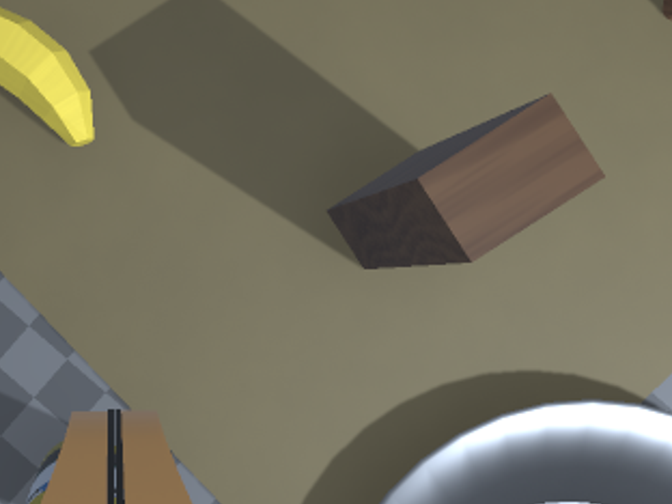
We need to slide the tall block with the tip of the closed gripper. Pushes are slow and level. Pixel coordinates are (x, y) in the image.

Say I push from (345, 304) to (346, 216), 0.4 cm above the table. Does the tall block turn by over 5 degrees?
Yes
